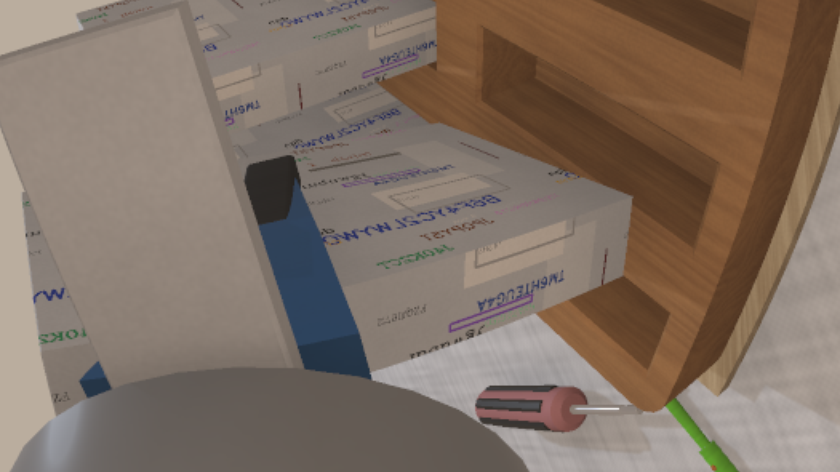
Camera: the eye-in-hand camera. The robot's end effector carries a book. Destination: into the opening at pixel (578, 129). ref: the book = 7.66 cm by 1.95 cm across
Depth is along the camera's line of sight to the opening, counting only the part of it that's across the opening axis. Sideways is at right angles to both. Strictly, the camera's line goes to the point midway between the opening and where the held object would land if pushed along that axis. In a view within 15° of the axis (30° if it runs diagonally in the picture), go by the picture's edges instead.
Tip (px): x=521, y=189
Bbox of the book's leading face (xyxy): [439, 122, 633, 275]
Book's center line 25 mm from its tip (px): x=444, y=210
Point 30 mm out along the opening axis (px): x=490, y=172
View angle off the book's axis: 51.5°
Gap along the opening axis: 13.1 mm
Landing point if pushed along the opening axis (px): x=556, y=170
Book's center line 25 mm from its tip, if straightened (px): x=445, y=226

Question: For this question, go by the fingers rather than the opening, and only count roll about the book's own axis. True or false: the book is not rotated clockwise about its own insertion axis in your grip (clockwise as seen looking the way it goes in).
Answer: False

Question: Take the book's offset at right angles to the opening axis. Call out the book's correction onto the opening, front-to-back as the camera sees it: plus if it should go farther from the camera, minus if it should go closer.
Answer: -16.3 mm

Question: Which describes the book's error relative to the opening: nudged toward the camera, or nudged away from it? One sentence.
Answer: It's nudged away from the camera.

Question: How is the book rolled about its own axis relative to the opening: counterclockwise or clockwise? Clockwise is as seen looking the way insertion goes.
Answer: Counterclockwise

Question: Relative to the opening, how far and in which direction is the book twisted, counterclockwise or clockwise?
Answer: It's twisted 15.1° counterclockwise.

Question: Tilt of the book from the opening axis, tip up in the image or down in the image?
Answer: Down

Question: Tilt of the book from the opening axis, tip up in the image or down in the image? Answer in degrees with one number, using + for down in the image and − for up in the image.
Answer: 9.0

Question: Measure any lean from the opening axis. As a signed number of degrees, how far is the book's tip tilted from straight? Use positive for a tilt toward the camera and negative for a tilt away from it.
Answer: -4.9°

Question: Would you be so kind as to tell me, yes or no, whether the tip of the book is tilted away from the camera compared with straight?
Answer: Yes
